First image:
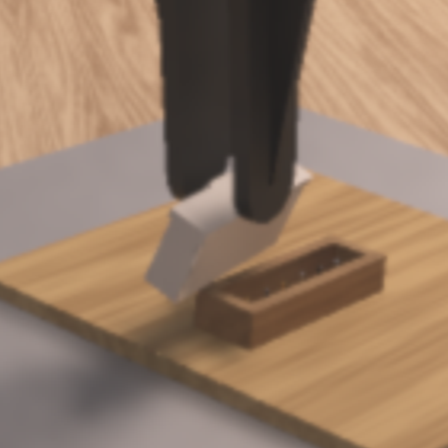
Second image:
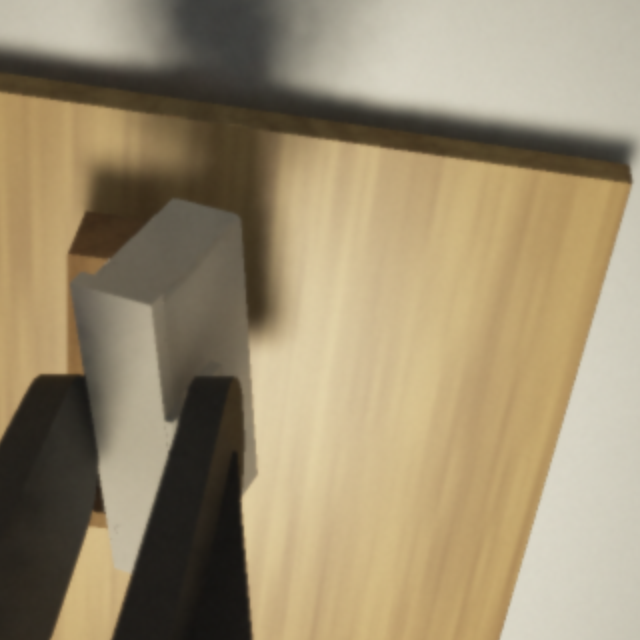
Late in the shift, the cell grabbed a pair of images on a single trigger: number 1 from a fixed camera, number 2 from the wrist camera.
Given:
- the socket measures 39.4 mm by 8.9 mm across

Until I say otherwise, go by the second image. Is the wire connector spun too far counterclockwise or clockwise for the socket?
Counterclockwise
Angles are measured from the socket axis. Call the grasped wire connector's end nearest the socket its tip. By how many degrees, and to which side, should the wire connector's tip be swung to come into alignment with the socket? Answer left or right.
20 degrees, left
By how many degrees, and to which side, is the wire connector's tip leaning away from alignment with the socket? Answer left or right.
20 degrees, right
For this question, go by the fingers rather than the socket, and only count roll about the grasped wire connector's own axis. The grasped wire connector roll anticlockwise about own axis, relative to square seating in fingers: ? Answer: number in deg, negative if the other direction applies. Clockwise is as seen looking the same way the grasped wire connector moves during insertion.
0
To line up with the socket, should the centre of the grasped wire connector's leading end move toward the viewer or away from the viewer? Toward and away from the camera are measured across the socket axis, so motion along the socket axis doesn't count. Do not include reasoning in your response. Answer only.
Away
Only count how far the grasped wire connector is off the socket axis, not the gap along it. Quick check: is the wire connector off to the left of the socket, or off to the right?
It's off to the right.
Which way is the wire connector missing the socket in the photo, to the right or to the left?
It's missing it to the right.
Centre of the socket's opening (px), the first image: (294, 271)
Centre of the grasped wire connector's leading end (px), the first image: (212, 260)
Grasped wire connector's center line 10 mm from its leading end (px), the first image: (230, 222)
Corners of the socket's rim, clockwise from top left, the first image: (216, 289), (333, 241), (367, 254), (251, 304)
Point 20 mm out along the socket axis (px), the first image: (303, 179)
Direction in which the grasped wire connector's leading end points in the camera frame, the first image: [-0.34, 0.83, 0.44]
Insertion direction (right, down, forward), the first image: [-0.07, 0.97, 0.25]
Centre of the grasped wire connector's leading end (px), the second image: (218, 345)
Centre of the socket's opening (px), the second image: (128, 406)
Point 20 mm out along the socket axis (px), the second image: (88, 536)
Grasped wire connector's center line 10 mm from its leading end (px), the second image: (171, 400)
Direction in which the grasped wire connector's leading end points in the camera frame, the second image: [0.33, -0.50, 0.80]
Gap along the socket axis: 3 mm
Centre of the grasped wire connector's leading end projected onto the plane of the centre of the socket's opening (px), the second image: (221, 329)
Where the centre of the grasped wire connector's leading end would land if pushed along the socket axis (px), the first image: (210, 273)
